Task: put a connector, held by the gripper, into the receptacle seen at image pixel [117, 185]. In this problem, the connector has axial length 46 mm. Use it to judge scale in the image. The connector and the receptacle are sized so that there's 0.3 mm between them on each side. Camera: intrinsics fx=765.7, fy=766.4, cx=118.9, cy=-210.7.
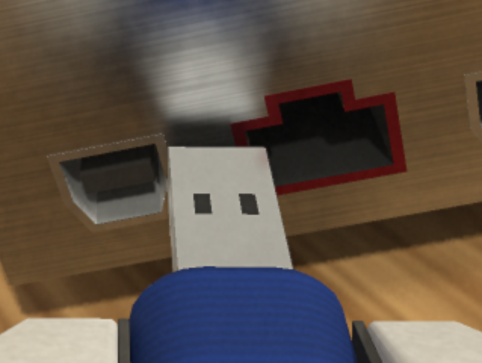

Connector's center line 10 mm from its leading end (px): (230, 292)
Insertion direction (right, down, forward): [0.00, -0.35, 0.94]
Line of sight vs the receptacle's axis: 48°
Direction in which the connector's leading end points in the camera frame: [0.00, -0.35, 0.94]
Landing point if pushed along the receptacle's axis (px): (212, 162)
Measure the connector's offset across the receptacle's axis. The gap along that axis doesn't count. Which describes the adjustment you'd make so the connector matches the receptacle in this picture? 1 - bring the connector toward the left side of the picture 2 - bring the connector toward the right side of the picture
1
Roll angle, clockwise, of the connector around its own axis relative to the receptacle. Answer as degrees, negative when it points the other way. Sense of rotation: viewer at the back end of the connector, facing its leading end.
15
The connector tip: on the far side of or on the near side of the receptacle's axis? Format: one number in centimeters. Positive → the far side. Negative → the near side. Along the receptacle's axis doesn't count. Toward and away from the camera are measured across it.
-0.21
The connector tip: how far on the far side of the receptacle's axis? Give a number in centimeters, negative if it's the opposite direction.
-0.21
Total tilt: 0°
